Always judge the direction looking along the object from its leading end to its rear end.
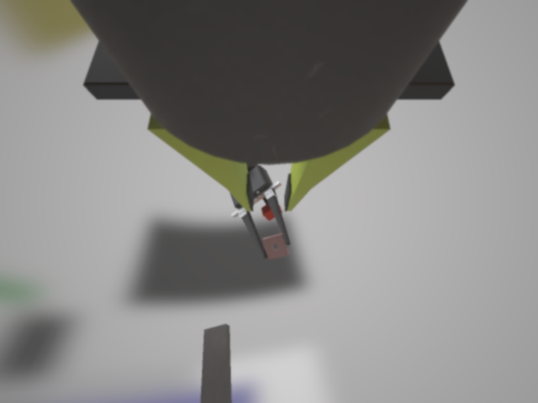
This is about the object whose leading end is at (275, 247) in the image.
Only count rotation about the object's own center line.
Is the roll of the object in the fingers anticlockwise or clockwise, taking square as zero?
clockwise
